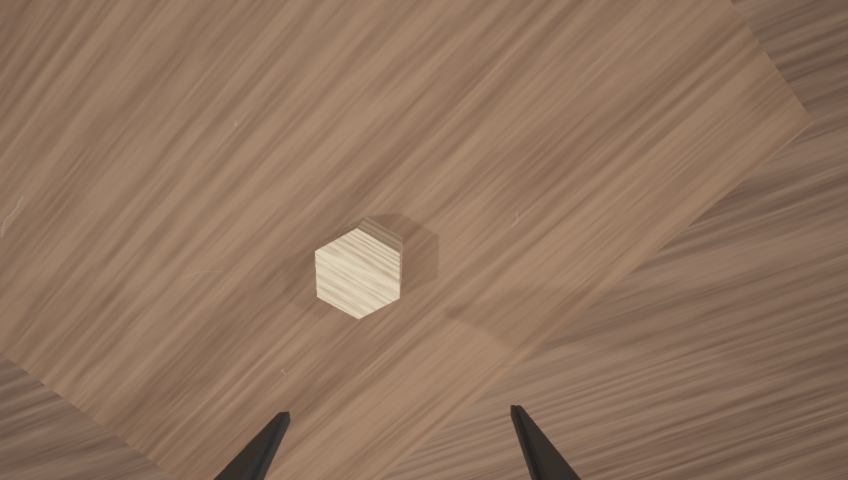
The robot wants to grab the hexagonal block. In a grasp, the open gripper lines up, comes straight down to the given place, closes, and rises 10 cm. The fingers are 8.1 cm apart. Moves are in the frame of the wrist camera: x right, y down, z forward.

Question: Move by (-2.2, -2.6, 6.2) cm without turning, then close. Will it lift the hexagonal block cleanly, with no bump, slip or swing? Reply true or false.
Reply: false

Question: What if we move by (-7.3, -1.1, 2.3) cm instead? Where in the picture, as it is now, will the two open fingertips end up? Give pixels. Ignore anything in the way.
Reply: (136, 366) and (326, 360)

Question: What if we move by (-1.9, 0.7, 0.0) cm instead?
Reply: (237, 434) and (457, 427)

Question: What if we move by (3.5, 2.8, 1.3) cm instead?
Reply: (388, 469) and (590, 463)

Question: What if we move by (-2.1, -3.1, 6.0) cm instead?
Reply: (288, 304) and (443, 300)
